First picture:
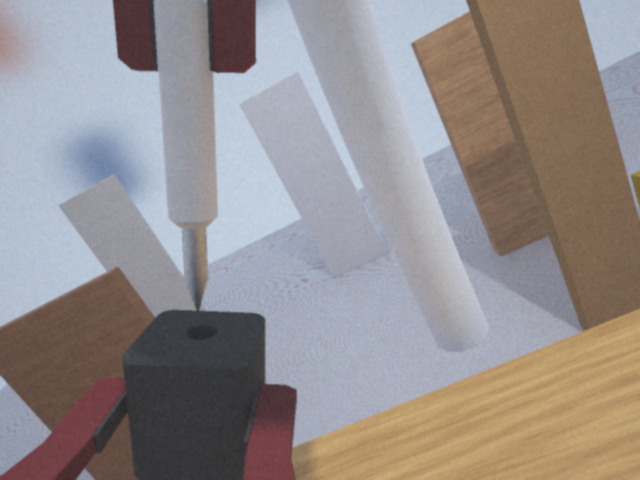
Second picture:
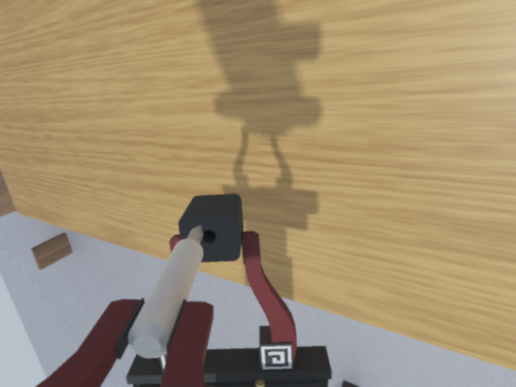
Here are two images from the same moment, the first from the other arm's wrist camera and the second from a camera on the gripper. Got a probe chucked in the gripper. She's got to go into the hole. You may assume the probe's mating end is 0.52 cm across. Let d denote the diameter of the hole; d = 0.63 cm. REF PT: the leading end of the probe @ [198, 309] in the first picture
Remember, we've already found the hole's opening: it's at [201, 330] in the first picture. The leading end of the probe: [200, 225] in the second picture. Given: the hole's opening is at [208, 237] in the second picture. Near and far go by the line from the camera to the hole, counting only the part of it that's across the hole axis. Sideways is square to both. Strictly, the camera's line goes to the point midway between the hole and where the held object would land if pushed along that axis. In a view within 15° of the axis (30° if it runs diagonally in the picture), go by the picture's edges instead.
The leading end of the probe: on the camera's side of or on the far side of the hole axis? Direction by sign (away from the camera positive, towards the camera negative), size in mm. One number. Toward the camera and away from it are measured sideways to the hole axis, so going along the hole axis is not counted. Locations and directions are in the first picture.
7
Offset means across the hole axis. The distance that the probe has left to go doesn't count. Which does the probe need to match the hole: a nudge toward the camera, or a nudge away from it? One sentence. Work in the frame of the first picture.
It needs a nudge toward the camera.
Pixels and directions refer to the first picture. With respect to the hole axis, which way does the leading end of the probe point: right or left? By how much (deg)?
0.0°
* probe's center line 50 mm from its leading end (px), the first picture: [186, 79]
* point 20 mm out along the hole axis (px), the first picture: [197, 242]
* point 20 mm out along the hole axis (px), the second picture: [200, 261]
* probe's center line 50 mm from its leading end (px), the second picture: [166, 303]
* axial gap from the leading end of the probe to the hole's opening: 2 mm
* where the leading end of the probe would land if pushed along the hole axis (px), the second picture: [200, 223]
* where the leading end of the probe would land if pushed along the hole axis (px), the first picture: [198, 316]
